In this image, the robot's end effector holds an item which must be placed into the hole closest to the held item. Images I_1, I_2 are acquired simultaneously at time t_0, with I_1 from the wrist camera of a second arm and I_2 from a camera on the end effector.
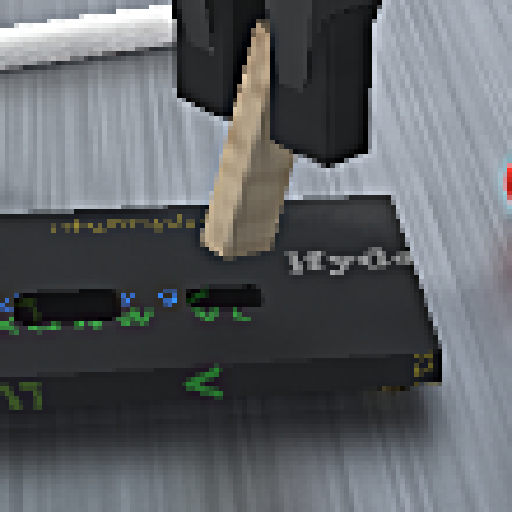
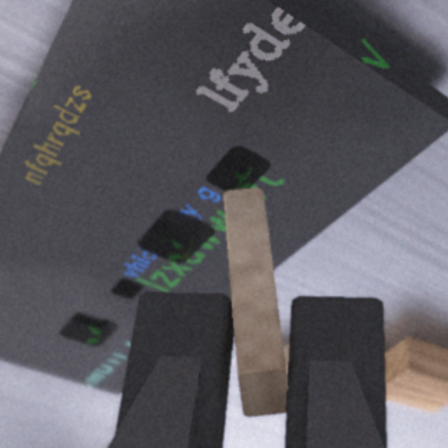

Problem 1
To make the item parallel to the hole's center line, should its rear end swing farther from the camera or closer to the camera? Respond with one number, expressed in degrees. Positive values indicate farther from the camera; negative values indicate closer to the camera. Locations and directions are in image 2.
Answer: +12
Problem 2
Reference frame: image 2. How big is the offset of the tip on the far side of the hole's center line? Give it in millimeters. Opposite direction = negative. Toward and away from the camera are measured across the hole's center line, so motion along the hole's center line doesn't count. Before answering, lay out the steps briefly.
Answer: Image 2: tip at (245, 213), hole at (238, 171)
Image 1: tip at (236, 244), hole at (224, 297)
Let g be the gap along the axis, d the offset away from image 2's camera, and s the offset to the right in image 2
s ≈ 1.8 mm
In image 2 it looks 5.3 mm out along the axis: 0.74 g + 0.67 d - 0.01 s = 5.3
In image 1 it looks 6.6 mm out along the axis: 0.89 g - 0.23 d - 0.4 s = 6.6
Solving: g = 8.0 mm, d = -0.9 mm
Answer: -0.9
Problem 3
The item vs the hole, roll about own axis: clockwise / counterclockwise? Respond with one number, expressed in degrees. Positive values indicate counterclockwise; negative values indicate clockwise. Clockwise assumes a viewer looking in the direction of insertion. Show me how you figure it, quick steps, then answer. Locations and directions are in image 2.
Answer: Across its tip, its midline runs from (226, 215) to (264, 212)
Matched to the hole, that would run from (229, 206) to (261, 220)
So it's rolled about 36° counterclockwise
Answer: +36
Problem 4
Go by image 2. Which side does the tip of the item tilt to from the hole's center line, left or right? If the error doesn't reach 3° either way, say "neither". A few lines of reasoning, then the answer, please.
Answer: Tip at (245, 213)
20 mm back along its center line: (257, 325)
If it were straight, that would be at (230, 343)
The difference has a component of 23.9 px right
At about 8.48 px/mm, that's 23.9 / 8.48 = 2.8 mm
Its rear end leans asin(2.8 / 20) = 8° that way, so its tip points left
Answer: left
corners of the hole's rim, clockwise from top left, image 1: (185, 288), (259, 284), (264, 307), (188, 311)
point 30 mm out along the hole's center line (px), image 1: (219, 76)
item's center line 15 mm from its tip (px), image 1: (264, 137)
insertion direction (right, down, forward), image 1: [-0.01, 0.88, 0.48]
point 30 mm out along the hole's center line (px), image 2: (213, 359)
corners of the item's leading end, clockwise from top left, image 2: (223, 190), (262, 187), (266, 234), (229, 238)
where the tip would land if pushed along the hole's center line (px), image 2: (250, 169)
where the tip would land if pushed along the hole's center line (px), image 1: (237, 301)
